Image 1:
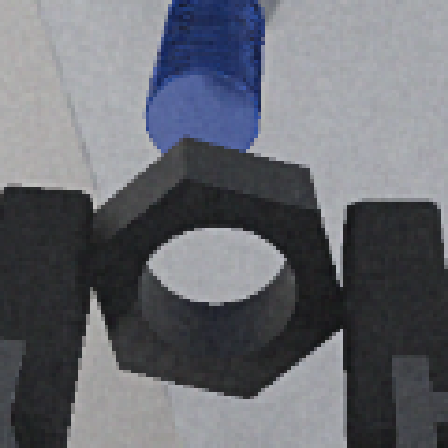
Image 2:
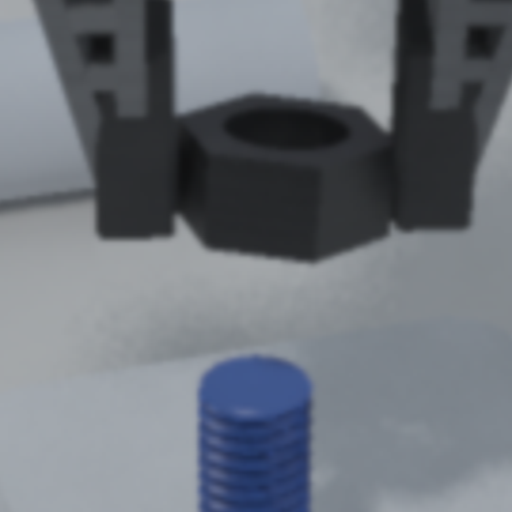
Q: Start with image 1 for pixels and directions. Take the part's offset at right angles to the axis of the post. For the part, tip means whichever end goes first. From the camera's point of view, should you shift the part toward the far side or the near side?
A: The near side
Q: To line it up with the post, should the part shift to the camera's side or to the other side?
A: the camera's side
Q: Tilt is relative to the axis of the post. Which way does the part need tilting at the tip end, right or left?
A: Right
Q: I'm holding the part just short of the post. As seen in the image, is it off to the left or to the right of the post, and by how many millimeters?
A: To the right, 2.2 mm
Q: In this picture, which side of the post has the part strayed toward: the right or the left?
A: It has strayed toward the right.
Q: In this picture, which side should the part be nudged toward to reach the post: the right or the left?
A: It should be nudged toward the left.
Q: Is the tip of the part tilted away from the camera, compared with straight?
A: Yes
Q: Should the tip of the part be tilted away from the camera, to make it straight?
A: No
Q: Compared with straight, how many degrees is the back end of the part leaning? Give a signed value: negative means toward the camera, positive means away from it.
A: -7.3°
